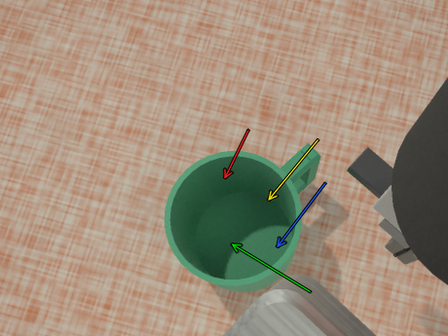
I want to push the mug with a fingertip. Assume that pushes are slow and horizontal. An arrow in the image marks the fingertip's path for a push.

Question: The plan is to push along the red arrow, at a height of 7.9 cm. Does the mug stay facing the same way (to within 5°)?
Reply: No.
